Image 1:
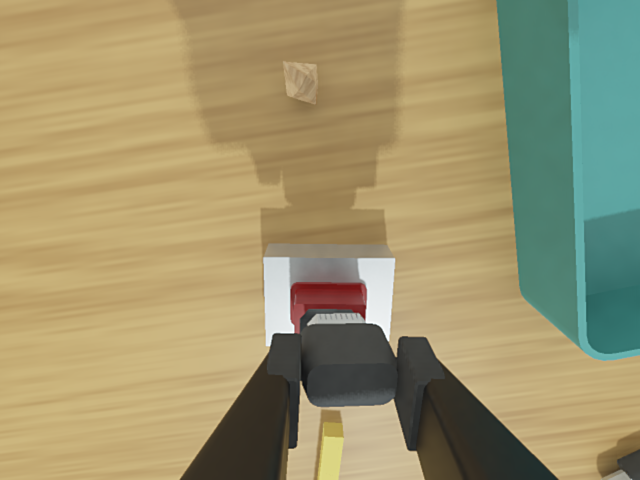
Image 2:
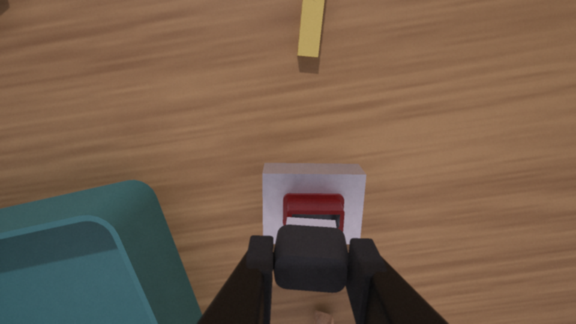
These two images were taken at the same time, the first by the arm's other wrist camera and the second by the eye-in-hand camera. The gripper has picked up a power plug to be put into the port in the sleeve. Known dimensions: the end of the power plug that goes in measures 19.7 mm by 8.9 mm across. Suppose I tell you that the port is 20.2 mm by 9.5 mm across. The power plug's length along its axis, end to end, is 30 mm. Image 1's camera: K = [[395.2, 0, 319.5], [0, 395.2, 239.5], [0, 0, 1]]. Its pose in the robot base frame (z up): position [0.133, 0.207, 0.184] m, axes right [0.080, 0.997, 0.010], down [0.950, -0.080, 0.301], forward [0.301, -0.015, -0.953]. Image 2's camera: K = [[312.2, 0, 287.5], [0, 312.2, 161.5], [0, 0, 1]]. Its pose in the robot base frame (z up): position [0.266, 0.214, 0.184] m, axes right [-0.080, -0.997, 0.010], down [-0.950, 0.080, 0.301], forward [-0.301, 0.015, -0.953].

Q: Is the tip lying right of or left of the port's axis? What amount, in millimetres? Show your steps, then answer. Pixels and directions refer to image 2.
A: Tip at [310, 228], port at [315, 224]
Gap along the axis ≈ 2.7 mm
Pushed straight in, it lands at [309, 224]
Its miss has a component of 5.7 px left
Scale that way ≈ 2.36 px/mm
Offset = 5.7 / 2.36 = 2.4 mm
So: 2.4 mm left

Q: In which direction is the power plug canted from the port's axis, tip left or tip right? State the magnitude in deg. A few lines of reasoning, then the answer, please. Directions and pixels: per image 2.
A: Tip at [310, 228]
30 mm back along its center line: [310, 274]
If it were straight, that would be at [317, 274]
The difference has a component of 7.2 px left
At about 3.08 px/mm, that's 7.2 / 3.08 = 2.3 mm
Its back end leans asin(2.3 / 30) = 4° that way, so its tip points right
So: 4° right
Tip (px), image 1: [337, 325]
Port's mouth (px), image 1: [329, 321]
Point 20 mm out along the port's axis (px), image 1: [331, 356]
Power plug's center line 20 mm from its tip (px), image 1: [346, 361]
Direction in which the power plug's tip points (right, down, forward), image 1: [-0.09, -0.31, 0.95]
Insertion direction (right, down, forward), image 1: [-0.01, -0.30, 0.95]
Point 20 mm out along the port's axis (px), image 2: [320, 251]
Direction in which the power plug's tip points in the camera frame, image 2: [0.07, -0.30, 0.95]
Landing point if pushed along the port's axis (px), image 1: [336, 321]
